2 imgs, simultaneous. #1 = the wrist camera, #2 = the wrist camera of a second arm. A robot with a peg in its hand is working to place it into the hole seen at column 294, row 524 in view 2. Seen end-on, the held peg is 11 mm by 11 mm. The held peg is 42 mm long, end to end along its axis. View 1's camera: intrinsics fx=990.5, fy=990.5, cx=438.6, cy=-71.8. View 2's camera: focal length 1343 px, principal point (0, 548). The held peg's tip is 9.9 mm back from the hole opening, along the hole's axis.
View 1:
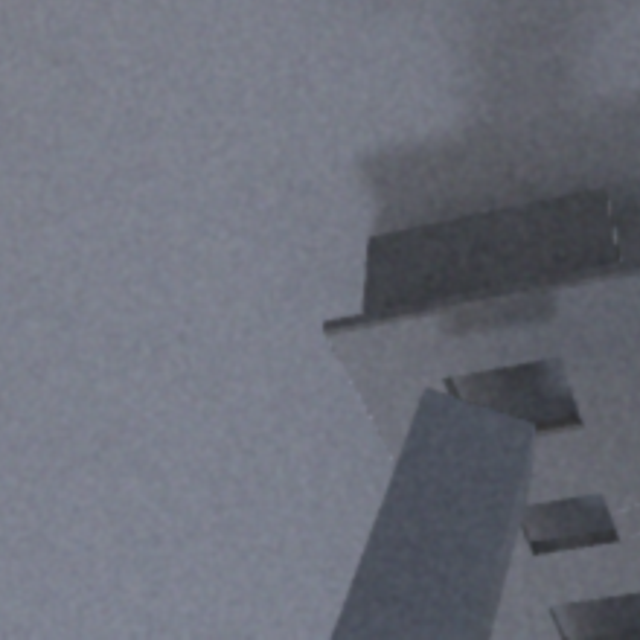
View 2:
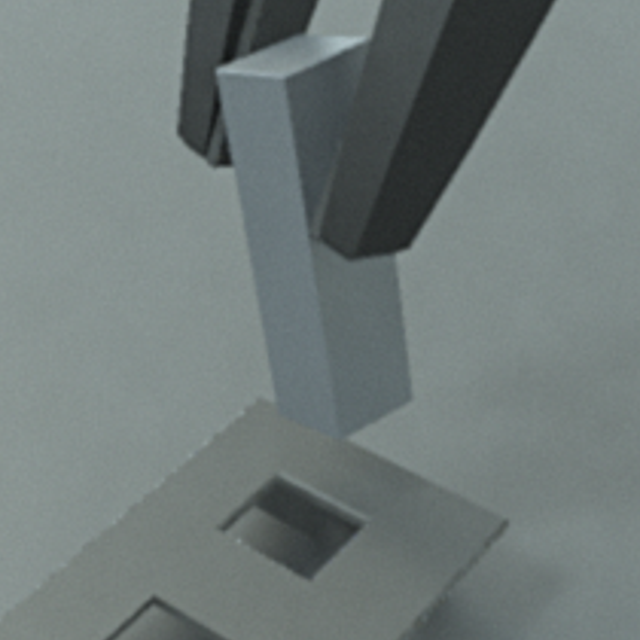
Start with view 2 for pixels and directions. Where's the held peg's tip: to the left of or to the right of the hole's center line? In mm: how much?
3.2 mm right
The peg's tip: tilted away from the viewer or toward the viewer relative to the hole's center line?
Toward
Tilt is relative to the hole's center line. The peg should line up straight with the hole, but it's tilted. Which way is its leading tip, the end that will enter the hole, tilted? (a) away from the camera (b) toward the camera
b
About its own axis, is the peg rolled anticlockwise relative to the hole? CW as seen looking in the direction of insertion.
No
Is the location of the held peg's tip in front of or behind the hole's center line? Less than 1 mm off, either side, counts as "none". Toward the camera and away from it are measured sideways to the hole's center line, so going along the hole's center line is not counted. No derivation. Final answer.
Behind
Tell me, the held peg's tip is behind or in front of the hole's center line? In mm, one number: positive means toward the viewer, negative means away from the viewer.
-10.5
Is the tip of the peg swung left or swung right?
It's swung right.
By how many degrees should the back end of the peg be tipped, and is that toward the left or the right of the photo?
17.2°, toward the right.
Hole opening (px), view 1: (516, 404)
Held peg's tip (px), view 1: (479, 434)
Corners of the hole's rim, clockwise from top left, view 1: (446, 380), (558, 359), (583, 427), (477, 445)
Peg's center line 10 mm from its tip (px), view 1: (446, 537)
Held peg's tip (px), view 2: (344, 409)
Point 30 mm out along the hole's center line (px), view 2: (331, 317)
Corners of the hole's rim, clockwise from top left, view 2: (219, 528), (279, 473), (368, 520), (309, 579)
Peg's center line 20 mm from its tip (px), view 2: (320, 251)
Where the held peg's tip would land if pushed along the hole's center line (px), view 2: (332, 470)
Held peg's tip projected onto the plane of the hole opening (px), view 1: (476, 346)
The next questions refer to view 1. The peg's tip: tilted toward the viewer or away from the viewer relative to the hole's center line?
Toward
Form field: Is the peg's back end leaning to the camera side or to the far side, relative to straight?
The back end leans 3.4° to the far side.
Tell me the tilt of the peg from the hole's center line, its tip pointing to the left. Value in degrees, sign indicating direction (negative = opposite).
-19.4
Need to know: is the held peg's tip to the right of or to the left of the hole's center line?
Left
